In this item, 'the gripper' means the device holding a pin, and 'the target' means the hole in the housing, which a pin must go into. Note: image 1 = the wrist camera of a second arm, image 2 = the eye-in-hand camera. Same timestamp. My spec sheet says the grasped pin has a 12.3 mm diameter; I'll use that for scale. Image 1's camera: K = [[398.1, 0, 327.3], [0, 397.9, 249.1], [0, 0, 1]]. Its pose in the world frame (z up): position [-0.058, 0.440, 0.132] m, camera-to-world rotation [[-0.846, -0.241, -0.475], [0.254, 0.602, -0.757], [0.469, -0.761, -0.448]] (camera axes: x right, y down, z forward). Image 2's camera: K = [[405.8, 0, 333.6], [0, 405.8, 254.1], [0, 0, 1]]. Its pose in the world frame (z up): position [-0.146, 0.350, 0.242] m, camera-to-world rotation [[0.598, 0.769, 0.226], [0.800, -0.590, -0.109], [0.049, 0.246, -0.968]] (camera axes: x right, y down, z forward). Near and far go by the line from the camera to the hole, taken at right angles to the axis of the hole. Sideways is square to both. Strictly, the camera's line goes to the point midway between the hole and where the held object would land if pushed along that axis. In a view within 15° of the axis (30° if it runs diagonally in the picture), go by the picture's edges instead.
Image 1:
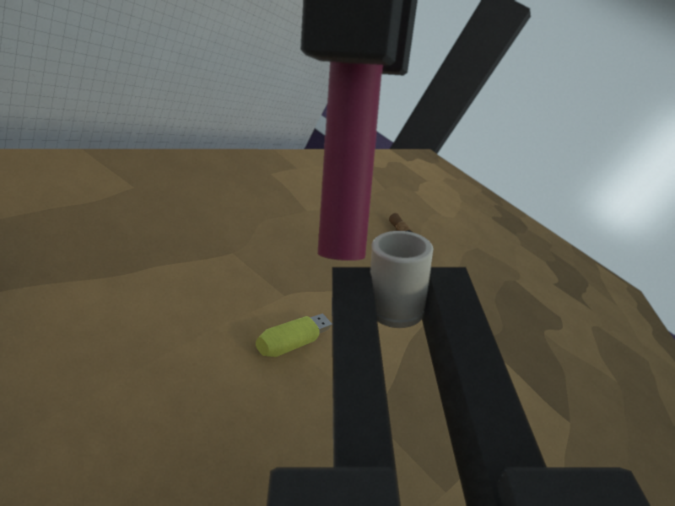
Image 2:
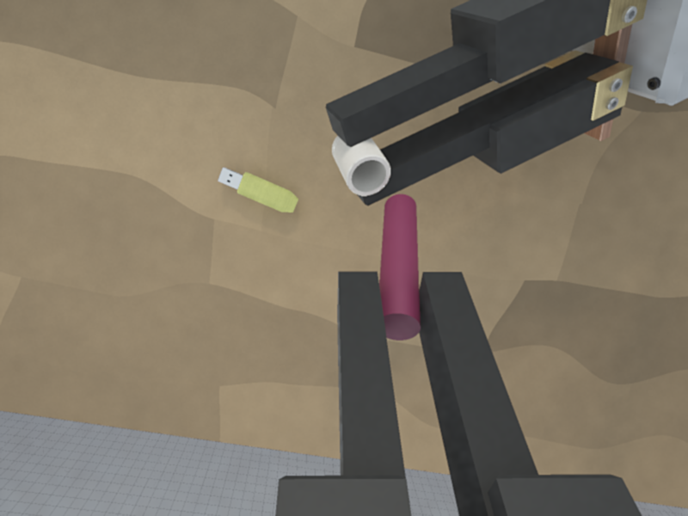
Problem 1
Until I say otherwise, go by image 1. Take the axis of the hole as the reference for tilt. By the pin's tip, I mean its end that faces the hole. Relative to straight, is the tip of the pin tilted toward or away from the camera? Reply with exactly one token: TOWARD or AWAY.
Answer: TOWARD
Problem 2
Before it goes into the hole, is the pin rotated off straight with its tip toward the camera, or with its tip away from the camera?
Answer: It's rotated with its tip toward the camera.
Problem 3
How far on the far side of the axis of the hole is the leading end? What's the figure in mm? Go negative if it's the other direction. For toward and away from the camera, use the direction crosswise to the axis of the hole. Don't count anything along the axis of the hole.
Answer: -10.3
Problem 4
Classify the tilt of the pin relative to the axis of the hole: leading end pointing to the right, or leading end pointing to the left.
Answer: left
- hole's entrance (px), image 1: (402, 244)
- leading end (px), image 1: (341, 255)
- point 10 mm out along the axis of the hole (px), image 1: (405, 212)
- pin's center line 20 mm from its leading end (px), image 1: (347, 175)
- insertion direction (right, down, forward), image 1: [0.02, 0.85, 0.53]
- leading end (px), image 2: (400, 207)
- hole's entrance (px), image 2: (368, 176)
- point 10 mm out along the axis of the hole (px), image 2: (377, 191)
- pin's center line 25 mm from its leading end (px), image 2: (399, 250)
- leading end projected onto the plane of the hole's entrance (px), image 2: (398, 203)
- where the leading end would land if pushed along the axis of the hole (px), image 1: (341, 262)
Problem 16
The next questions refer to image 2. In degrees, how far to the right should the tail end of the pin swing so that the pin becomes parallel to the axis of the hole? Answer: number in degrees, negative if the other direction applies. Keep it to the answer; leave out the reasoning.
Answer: 18.5
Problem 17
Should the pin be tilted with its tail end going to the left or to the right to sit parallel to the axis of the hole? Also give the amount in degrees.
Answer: 18.5° right
